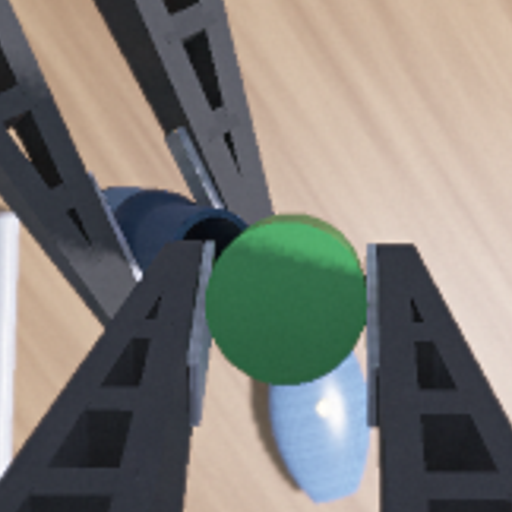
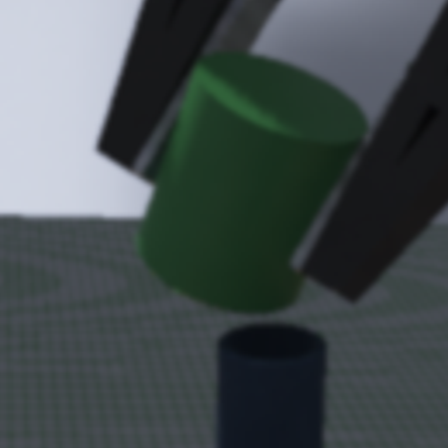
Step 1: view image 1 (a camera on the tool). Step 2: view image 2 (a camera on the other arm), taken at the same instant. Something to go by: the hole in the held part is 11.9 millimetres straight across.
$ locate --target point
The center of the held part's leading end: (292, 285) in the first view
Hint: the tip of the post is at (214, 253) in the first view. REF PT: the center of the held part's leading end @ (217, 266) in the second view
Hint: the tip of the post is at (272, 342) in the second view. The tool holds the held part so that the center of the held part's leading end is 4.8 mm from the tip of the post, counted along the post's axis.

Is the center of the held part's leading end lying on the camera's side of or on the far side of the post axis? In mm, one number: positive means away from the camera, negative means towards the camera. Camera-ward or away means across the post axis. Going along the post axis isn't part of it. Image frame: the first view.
8
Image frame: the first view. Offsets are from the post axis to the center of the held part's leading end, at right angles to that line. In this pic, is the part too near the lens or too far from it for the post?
Too far
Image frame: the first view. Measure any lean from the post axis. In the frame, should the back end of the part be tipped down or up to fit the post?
up
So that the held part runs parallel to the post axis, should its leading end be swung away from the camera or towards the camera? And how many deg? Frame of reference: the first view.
19° towards
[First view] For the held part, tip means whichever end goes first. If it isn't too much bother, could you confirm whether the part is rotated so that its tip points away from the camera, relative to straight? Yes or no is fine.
Yes
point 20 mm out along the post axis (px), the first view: (266, 265)
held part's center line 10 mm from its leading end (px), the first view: (289, 295)
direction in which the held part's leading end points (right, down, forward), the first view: [0.01, 0.05, 1.00]
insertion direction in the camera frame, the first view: [-0.32, 0.06, 0.94]
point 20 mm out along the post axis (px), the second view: (277, 131)
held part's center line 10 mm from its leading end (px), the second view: (252, 176)
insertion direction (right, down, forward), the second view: [-0.03, 0.94, 0.33]
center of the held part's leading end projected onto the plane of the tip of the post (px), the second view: (217, 314)
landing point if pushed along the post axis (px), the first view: (279, 282)
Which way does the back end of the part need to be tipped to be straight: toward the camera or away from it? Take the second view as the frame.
The back end needs to be tipped away from the camera.
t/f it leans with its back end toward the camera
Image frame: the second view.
true
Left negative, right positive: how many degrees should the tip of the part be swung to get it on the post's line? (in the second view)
18°
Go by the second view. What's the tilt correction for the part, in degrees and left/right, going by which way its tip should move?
18° right
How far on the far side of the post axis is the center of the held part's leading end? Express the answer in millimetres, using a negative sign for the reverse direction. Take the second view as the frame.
7
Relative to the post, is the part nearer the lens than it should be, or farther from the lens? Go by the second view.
Farther
